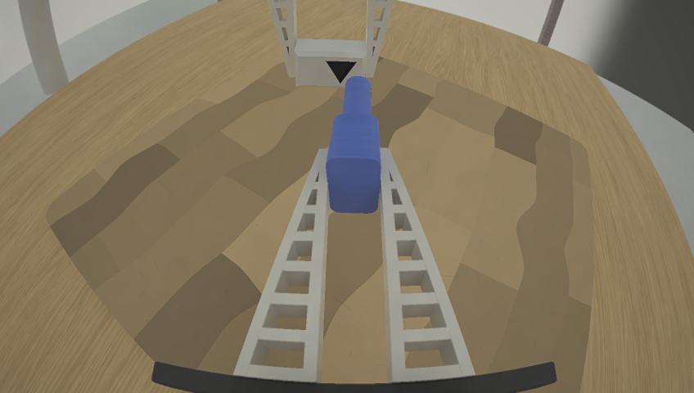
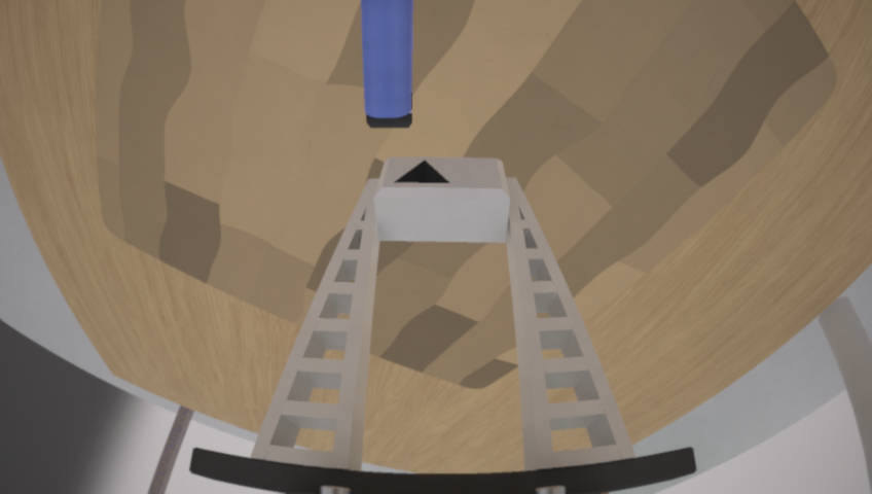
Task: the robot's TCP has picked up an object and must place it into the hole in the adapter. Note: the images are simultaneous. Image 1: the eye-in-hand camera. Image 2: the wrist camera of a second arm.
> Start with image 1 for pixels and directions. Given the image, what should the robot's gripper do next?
Tilt the object's rear end 3° to the right, pivoting on its tip. Twist it 4° clockwise, as seen from its rear end. Move the object 8 mm to the left and 5 mm toward the viewer. Then guide it straight in.
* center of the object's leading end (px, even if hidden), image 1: (358, 91)
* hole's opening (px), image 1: (340, 69)
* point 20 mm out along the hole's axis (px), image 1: (339, 91)
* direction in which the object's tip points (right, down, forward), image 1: [0.06, -0.77, 0.64]
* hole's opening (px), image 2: (422, 174)
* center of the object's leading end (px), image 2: (390, 123)
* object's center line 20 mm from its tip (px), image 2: (389, 49)
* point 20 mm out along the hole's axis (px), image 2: (420, 104)
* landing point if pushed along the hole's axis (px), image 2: (393, 166)
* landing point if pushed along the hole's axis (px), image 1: (357, 77)
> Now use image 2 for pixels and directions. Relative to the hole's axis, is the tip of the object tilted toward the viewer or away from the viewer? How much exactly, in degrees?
0°
